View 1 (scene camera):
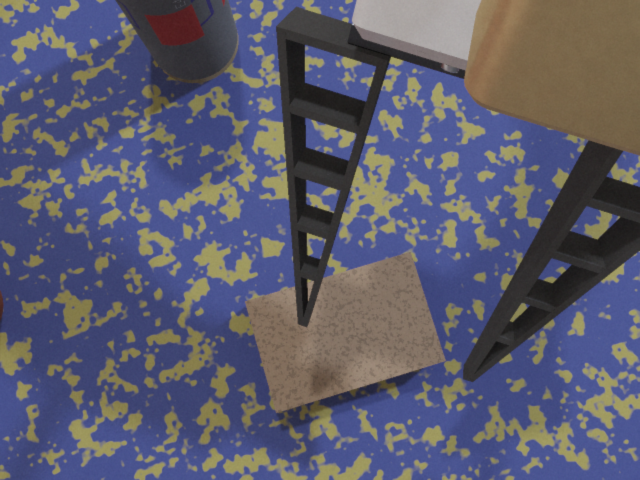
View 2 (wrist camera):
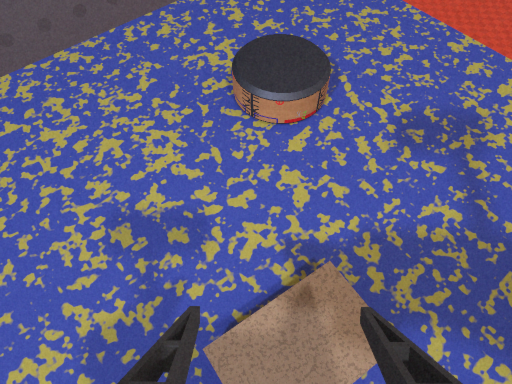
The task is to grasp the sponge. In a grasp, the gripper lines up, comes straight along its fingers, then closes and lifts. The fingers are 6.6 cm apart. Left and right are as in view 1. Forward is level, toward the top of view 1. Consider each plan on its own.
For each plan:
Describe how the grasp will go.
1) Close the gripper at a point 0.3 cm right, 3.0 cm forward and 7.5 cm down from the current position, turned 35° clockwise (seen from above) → A finger hits the sponge on the way in.
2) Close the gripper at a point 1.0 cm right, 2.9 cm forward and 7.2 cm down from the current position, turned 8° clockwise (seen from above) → It slips out as the fingers close.
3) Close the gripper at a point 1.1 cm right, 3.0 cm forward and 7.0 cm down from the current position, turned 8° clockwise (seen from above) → It slips out as the fingers close.
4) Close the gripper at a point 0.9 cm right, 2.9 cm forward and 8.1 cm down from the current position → It slips out as the fingers close.
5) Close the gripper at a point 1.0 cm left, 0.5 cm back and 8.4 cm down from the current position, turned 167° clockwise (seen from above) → A finger hits the sponge on the way in.
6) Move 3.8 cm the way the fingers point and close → The fingers miss it, and close on air.
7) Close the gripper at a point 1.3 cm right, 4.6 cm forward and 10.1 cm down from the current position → A finger hits the table on the way in.
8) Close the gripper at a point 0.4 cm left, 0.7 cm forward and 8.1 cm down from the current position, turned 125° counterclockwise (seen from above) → It's held firmly, and lifts cleanly.
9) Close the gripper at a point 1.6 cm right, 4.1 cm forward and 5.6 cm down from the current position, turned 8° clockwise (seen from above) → The fingers miss it, and close on air.
